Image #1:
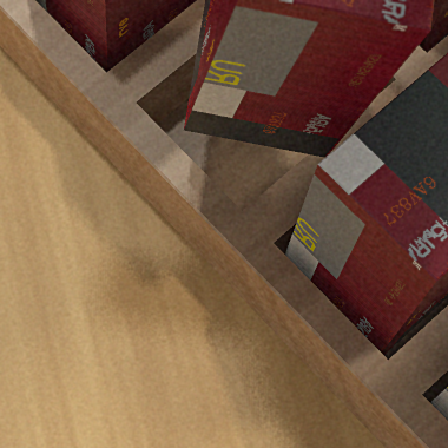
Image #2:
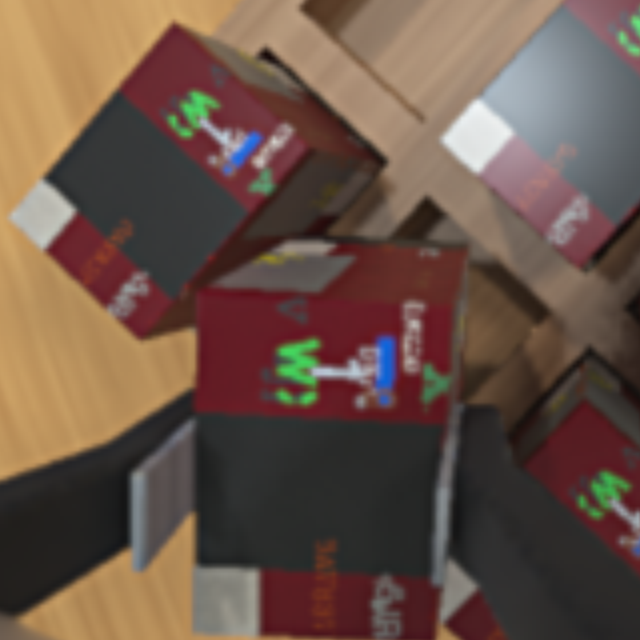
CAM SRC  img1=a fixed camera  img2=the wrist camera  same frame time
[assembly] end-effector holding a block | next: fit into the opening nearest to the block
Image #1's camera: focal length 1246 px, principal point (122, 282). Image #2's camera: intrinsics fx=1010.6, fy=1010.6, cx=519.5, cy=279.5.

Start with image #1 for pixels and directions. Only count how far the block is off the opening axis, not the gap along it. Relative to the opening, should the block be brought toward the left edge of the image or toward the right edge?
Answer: It should be brought toward the right edge.
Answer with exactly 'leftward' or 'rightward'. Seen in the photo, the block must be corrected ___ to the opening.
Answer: rightward
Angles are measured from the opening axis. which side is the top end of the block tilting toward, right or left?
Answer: right
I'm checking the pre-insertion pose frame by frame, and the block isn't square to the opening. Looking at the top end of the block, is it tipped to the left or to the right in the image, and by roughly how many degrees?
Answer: To the right, about 7°
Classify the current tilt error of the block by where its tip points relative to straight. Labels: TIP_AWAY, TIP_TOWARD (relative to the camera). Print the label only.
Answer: TIP_AWAY
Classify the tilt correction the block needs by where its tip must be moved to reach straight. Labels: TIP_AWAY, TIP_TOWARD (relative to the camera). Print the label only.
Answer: TIP_TOWARD
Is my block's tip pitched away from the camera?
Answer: Yes.
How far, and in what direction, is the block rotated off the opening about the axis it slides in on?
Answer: 39 degrees counterclockwise
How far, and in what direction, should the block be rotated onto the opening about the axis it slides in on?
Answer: 39 degrees clockwise
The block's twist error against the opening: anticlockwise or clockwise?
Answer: The twist error is anticlockwise.
